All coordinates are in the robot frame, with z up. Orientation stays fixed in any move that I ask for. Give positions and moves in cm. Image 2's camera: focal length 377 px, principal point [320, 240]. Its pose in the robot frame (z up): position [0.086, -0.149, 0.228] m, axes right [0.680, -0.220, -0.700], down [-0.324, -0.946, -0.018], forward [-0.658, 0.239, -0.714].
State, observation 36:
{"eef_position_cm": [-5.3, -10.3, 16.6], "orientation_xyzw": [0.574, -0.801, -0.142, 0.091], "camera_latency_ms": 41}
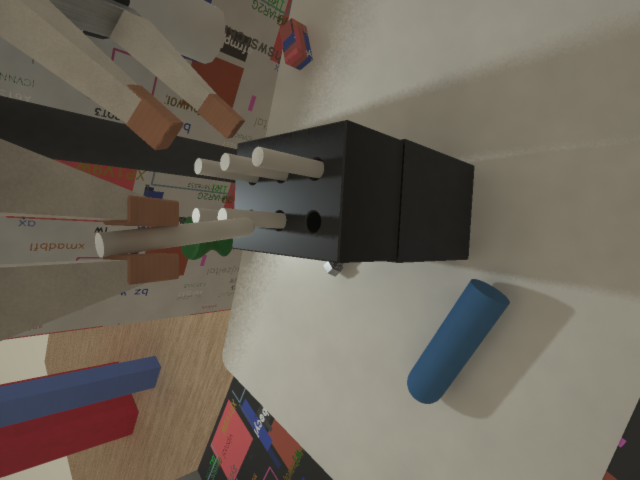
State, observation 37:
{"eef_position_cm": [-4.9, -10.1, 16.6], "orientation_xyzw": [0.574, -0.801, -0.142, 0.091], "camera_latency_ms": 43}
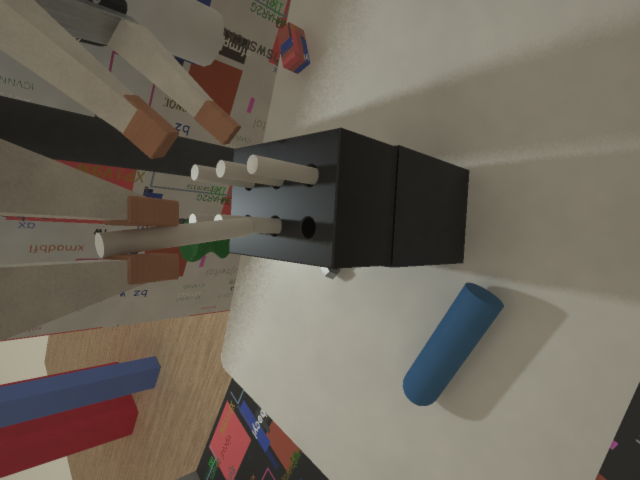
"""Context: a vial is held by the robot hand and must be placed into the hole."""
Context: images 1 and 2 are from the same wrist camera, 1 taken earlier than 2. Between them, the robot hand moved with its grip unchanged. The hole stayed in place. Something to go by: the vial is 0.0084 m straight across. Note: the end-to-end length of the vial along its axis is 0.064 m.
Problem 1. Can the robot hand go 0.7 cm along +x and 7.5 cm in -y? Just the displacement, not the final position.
[0.7, -7.5, 0.0]
